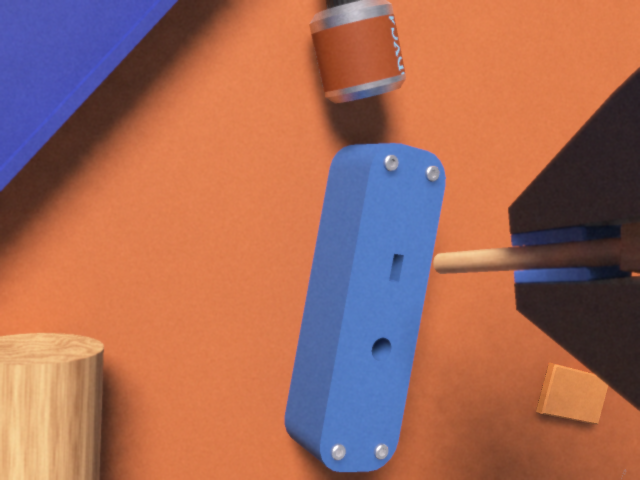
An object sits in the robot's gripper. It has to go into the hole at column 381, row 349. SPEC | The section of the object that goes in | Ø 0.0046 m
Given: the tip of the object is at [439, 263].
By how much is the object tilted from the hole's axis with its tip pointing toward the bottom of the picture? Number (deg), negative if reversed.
+10

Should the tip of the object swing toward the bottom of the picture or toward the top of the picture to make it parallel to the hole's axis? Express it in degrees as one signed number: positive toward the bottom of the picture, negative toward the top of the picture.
-10

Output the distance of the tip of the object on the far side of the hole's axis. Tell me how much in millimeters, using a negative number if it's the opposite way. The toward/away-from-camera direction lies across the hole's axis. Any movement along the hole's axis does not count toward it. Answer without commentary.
-10

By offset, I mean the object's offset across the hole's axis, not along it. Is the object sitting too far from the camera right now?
No

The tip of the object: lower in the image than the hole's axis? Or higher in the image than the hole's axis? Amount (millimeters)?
24 mm higher

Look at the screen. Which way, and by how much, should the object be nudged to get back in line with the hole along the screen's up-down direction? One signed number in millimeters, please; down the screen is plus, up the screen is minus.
+24 mm
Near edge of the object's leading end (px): [433, 261]
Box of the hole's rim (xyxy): [371, 337, 391, 360]
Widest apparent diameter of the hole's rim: 24 px
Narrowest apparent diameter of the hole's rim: 19 px
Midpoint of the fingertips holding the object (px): [533, 257]
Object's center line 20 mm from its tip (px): [506, 259]
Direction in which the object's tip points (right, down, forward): [-0.51, 0.08, 0.86]
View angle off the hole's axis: 37°
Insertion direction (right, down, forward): [-0.49, -0.10, 0.87]
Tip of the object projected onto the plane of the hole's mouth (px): [379, 251]
